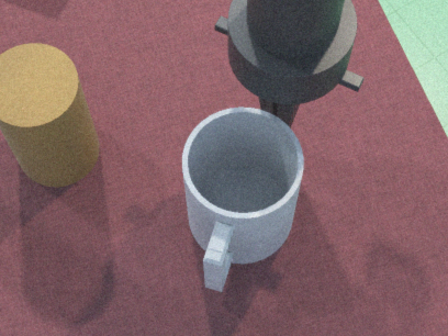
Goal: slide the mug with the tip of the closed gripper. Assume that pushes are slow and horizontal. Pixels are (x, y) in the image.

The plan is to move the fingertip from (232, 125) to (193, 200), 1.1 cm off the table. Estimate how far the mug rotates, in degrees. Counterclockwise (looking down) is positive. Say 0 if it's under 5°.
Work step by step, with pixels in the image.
In the image, it goes mostly down.
The center of mass is at (238, 201). Projected to the push's height, it's at (238, 216).
The push's line passes left of the center of mass.
Pushing down, left of the center of mass, turns it counterclockwise.
Answer: 40
